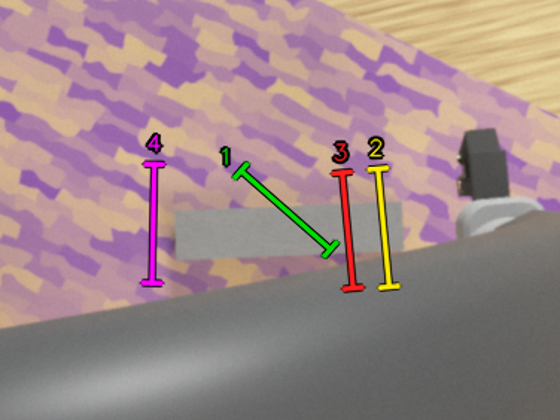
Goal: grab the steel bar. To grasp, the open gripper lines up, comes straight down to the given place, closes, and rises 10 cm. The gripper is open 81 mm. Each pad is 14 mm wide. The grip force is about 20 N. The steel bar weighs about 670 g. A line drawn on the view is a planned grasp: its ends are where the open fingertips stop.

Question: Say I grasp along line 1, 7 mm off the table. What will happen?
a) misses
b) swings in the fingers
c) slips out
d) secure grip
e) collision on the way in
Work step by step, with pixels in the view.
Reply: Open fingertips: [241, 170] and [330, 249]
Way in: a finger hits the steel bar at [337, 243].
Answer: e
